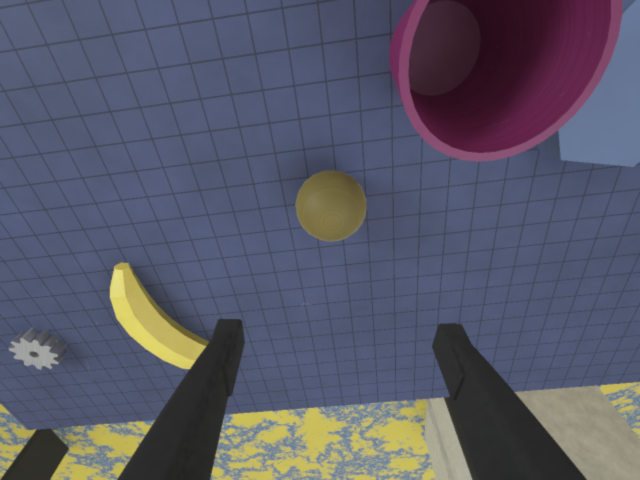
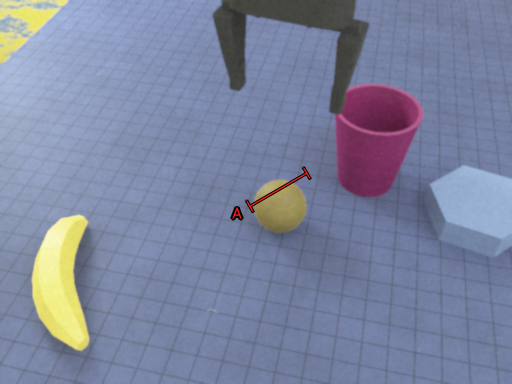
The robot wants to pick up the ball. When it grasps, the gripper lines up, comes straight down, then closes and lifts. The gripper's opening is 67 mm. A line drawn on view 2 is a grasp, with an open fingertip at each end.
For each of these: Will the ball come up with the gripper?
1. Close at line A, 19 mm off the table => No.
